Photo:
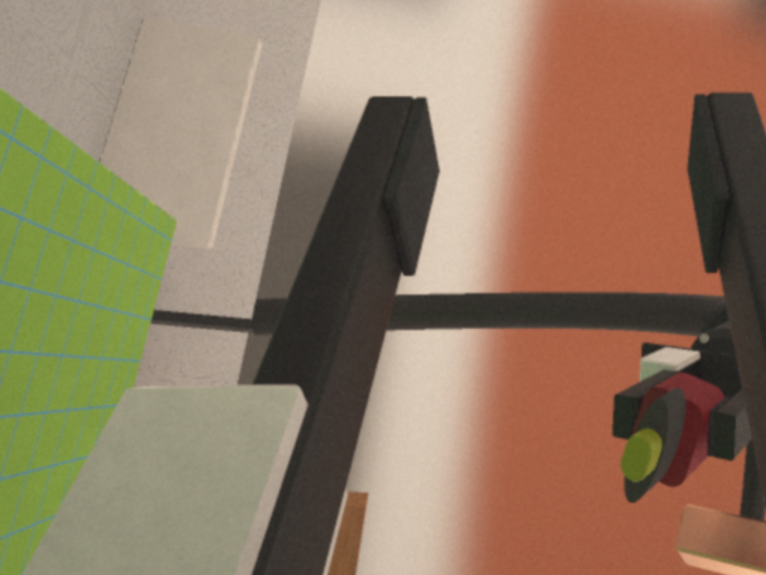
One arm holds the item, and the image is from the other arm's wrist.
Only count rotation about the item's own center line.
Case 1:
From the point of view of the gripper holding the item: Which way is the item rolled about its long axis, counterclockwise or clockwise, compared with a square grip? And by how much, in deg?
Counterclockwise, 15°
